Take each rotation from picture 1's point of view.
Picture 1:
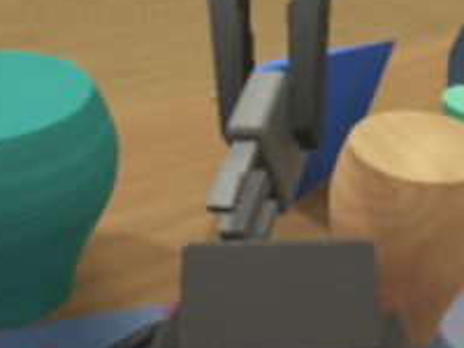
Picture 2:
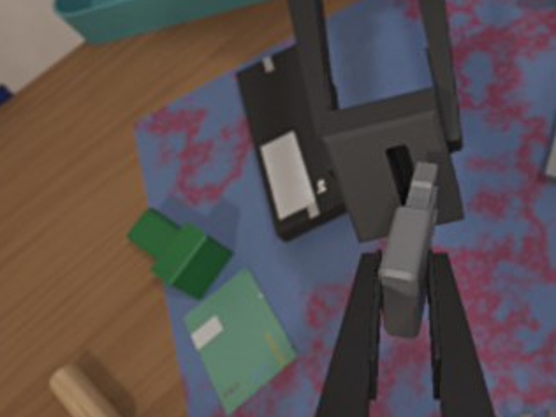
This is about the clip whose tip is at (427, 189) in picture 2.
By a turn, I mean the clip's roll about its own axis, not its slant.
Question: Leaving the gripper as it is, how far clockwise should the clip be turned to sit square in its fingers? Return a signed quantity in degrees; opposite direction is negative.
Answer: -2
